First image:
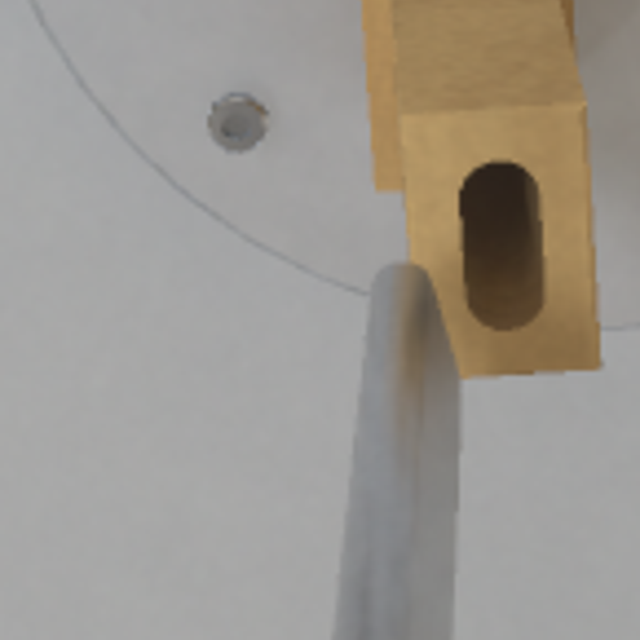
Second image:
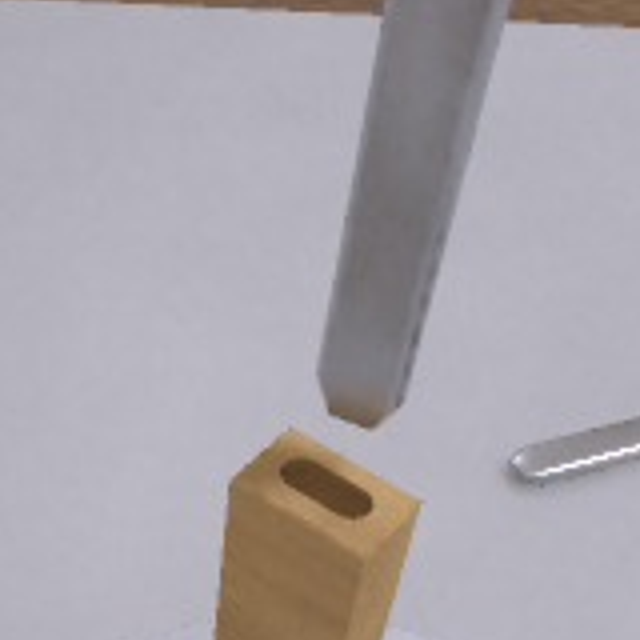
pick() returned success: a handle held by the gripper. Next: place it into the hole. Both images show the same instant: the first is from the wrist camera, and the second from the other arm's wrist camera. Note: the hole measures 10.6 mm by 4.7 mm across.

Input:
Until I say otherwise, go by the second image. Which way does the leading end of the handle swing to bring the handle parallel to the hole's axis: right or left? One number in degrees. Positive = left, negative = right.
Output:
-1
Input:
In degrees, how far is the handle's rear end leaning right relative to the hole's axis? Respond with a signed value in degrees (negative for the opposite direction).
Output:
1
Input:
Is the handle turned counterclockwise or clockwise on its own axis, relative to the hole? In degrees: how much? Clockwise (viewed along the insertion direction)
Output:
12° counterclockwise
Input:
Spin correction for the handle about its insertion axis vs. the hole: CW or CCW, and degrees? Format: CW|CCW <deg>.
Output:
CW 12
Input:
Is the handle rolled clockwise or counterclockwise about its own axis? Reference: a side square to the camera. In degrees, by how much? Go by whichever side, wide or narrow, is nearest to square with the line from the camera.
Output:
13° clockwise
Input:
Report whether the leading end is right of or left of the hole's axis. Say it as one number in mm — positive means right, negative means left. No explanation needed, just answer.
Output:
1
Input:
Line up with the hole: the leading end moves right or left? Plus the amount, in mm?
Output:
1 mm left
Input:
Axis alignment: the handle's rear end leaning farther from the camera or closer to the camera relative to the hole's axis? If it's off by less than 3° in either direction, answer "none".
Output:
farther
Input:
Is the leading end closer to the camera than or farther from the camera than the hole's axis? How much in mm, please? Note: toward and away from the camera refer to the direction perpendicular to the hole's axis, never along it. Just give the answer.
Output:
5 mm farther
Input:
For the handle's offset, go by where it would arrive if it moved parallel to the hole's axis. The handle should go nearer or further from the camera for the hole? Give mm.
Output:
Nearer, 5 mm.
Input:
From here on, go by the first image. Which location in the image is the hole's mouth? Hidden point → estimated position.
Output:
(502, 246)
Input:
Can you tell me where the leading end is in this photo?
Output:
(418, 308)
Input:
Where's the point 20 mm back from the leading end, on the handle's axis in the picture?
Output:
(406, 478)
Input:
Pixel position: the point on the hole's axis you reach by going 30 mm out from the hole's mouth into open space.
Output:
(542, 486)
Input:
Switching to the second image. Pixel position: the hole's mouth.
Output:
(326, 488)
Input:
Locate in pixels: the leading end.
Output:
(353, 417)
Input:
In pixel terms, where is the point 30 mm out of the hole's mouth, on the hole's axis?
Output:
(376, 228)
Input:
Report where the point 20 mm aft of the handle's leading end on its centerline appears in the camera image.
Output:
(394, 237)
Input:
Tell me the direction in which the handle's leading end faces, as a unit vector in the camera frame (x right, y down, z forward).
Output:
[-0.12, 0.66, 0.74]
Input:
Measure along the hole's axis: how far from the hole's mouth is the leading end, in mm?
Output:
5 mm
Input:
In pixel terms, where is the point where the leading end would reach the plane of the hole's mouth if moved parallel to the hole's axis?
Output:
(345, 456)
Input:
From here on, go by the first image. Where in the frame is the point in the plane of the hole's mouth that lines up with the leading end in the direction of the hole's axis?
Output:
(415, 270)
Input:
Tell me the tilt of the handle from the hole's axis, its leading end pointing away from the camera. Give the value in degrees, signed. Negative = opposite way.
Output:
-1
